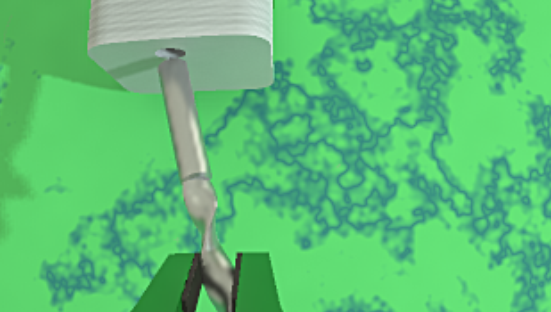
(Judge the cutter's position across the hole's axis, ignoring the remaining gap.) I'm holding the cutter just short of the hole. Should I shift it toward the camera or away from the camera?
I should shift it toward the camera.
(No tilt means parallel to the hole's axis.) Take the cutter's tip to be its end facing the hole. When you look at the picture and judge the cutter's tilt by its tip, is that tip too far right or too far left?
The tip is too far left.
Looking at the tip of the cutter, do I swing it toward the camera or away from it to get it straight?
Toward
